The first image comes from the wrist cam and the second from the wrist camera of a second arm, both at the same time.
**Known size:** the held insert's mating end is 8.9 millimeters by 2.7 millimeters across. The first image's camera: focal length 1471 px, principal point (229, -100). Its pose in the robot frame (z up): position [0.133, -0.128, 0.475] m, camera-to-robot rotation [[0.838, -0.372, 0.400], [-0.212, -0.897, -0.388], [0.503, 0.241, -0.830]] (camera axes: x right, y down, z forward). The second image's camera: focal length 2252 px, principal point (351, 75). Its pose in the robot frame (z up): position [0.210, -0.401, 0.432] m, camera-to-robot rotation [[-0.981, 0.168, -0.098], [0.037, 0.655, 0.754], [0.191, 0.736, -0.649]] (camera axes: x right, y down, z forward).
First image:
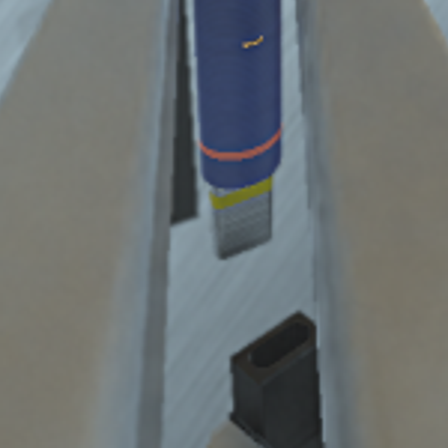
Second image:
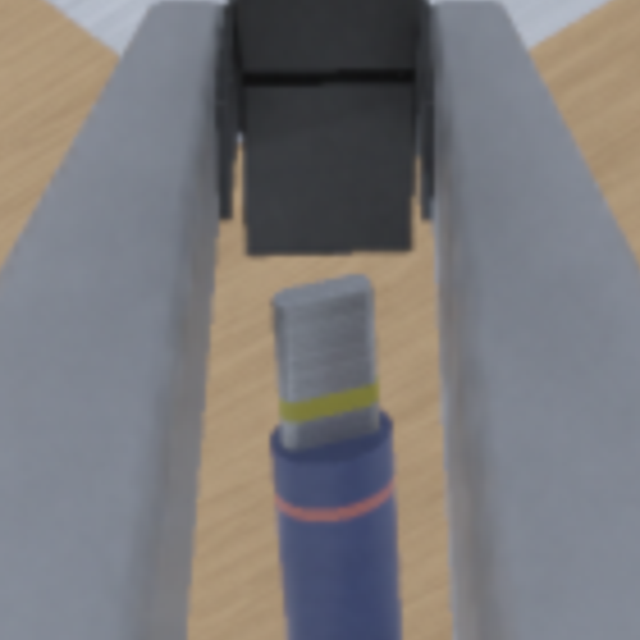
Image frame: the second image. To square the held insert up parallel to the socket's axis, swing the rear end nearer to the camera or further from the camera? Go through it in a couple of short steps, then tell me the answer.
Leading end at (322, 290)
30 mm back along its center line: (339, 553)
If it were straight, that would be at (322, 533)
The difference has a component of 21.0 px nearer to the camera
At about 8.38 px/mm, that's 21.0 / 8.38 = 2.5 mm
Its rear end leans asin(2.5 / 30) = 5° that way, so its leading end points further from the camera
=> further

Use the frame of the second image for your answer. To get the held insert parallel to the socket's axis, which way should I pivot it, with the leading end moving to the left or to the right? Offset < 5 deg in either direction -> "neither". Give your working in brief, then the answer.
Leading end at (322, 290)
30 mm back along its center line: (339, 553)
If it were straight, that would be at (322, 533)
The difference has a component of 16.4 px to the right
At about 10.95 px/mm, that's 16.4 / 10.95 = 1.5 mm
Its rear end leans asin(1.5 / 30) = 3° that way, so its leading end points to the left
=> neither

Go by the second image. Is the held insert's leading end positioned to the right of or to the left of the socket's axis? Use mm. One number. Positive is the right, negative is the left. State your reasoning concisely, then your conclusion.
Leading end at (322, 290), socket at (327, 230)
Gap along the axis ≈ 13.1 mm
Pushed straight in, it lands at (321, 169)
Its miss has a component of 5.7 px to the left
Scale that way ≈ 12.66 px/mm
Offset = 5.7 / 12.66 = 0.5 mm
=> -0.5

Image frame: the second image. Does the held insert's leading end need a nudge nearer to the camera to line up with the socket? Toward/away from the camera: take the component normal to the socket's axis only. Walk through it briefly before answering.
The second image: leading end at (322, 290), socket at (327, 230)
The first image: leading end at (242, 244), socket at (280, 344)
Let g be the gap along the axis, d the offset away from the second image's camera, and s the offset to the right in the second image
s ≈ -0.5 mm
In the second image it looks 5.0 mm out along the axis: 0.76 g - 0.65 d = 5.0
In the first image it looks 13.1 mm out along the axis: 0.67 g + 0.55 d - 0.5 s = 13.1
Solving: g = 13.0 mm, d = 7.5 mm
=> yes

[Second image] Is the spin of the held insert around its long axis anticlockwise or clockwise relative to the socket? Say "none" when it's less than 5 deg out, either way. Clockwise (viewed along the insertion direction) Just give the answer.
clockwise

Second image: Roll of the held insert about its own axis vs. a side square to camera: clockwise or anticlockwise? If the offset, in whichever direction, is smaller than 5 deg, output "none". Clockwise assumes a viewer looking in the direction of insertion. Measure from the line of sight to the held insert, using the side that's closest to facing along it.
clockwise
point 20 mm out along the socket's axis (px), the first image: (277, 236)
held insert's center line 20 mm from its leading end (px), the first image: (240, 139)
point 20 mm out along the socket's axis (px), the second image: (327, 413)
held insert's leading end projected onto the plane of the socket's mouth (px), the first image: (245, 313)
